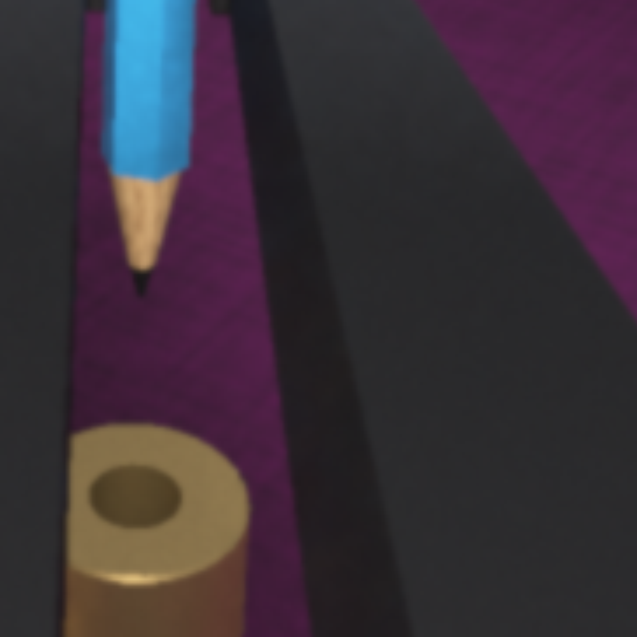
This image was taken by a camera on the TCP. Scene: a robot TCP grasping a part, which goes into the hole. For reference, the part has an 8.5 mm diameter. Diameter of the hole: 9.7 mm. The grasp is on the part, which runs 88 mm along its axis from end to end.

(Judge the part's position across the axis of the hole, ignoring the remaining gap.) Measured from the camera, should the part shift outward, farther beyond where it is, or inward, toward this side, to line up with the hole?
Outward
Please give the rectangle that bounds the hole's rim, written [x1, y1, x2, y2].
[88, 464, 181, 528]
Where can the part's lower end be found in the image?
x=141, y=294
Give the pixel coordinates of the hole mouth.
x=135, y=496
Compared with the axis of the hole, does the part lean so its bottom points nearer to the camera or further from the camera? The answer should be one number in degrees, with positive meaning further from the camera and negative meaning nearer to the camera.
0
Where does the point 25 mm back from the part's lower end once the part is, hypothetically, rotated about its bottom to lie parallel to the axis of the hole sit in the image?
x=147, y=64
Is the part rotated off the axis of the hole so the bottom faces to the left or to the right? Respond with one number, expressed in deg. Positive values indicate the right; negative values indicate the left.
0
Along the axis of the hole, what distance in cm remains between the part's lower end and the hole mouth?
2.6 cm
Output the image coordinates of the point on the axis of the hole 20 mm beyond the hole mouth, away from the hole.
x=140, y=332
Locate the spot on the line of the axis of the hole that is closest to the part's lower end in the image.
x=141, y=285
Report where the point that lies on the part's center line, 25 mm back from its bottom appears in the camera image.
x=147, y=64
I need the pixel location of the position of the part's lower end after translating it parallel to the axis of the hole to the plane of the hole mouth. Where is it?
x=134, y=506
